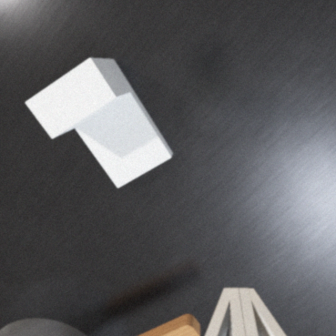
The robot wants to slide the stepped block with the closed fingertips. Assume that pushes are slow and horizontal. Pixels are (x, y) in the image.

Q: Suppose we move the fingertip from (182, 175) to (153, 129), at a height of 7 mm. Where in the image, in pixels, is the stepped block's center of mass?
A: (100, 112)

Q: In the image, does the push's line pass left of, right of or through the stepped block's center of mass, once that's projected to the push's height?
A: Right of it

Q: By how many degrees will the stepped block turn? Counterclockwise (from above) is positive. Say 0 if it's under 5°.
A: 12
